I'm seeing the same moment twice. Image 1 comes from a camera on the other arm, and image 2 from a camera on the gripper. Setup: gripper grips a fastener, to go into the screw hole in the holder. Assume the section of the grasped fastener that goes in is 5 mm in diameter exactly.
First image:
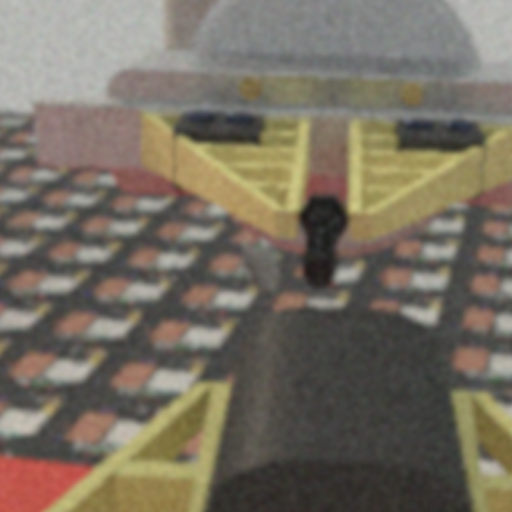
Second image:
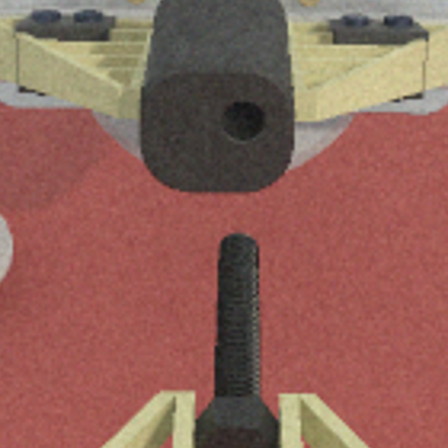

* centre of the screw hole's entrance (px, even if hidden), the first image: [305, 376]

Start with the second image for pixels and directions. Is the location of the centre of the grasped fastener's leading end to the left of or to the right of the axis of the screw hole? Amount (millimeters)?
left, 0.6 mm
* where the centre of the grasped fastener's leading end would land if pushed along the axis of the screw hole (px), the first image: [311, 377]

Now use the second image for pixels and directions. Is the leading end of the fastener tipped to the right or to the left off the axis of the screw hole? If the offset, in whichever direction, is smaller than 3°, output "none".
none

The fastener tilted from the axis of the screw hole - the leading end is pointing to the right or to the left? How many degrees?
0°
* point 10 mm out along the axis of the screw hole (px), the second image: [243, 155]
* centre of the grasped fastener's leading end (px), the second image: [238, 247]
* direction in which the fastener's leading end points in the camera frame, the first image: [-0.01, 0.33, -0.94]
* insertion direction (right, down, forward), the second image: [0.01, -0.60, 0.80]
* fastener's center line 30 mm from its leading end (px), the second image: [237, 426]
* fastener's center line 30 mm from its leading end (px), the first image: [323, 220]
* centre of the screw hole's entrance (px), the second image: [243, 122]
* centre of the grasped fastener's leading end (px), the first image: [319, 272]
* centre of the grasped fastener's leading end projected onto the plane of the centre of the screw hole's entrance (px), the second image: [239, 123]

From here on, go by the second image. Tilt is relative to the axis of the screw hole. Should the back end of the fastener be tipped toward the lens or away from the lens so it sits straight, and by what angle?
Toward the lens, 4°

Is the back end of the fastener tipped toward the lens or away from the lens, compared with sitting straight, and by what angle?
Away from the lens, 4°
